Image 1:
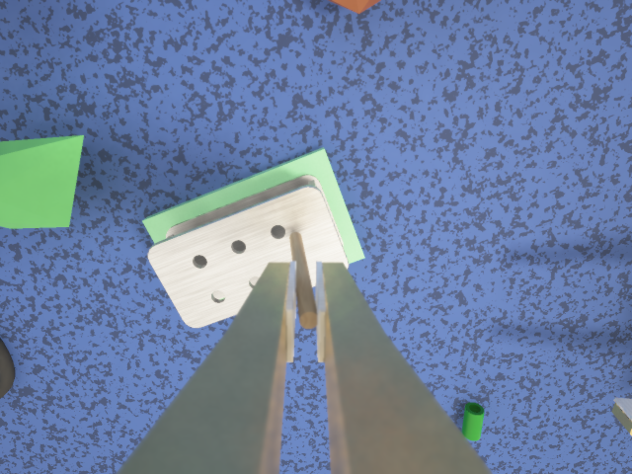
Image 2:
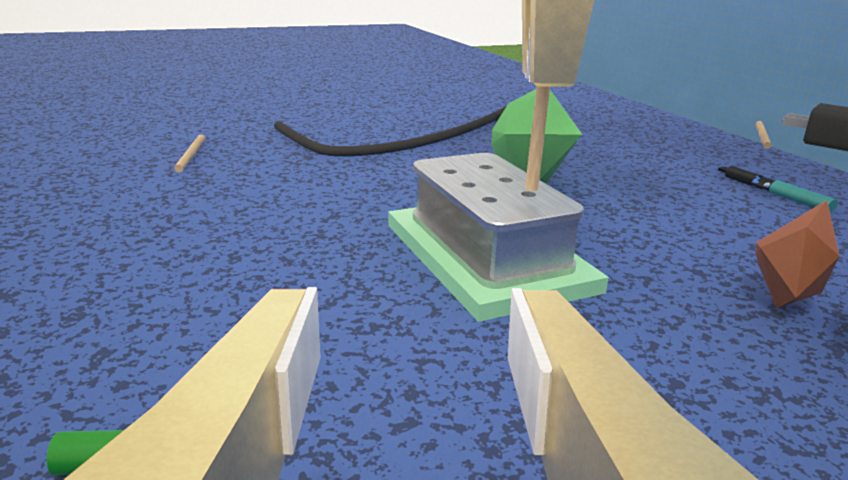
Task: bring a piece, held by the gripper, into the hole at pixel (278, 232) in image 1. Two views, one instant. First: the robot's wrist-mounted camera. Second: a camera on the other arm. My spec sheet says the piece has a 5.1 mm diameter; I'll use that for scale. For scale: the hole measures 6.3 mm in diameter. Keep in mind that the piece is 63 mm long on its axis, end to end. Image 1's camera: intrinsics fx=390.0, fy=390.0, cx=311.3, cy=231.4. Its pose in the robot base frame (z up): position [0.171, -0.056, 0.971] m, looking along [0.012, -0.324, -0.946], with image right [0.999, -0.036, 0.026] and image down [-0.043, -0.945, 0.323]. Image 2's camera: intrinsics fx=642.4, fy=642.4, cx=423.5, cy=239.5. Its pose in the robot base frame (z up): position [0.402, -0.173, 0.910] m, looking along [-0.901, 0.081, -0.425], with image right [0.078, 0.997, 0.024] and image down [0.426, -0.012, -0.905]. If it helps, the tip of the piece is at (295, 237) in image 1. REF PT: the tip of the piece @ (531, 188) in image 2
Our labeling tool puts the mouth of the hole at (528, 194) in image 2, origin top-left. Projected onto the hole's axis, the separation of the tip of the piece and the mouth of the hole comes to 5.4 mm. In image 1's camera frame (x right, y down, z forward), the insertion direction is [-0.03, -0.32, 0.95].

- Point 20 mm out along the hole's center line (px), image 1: (275, 249)
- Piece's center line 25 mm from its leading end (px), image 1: (299, 261)
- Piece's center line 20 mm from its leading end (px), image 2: (537, 140)
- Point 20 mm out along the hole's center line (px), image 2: (533, 147)
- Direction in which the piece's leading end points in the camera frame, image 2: [-0.02, 0.87, 0.49]
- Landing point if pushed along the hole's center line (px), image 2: (530, 200)
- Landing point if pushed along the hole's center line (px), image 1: (295, 233)

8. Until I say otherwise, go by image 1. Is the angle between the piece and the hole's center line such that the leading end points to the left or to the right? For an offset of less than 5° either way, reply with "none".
none

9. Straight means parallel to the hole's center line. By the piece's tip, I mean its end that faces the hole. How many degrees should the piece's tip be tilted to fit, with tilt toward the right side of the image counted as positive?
4°

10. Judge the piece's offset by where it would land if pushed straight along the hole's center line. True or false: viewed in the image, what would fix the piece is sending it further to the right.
False

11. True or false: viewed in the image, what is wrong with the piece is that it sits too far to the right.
True

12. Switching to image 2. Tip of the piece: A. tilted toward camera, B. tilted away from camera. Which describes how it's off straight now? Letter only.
B
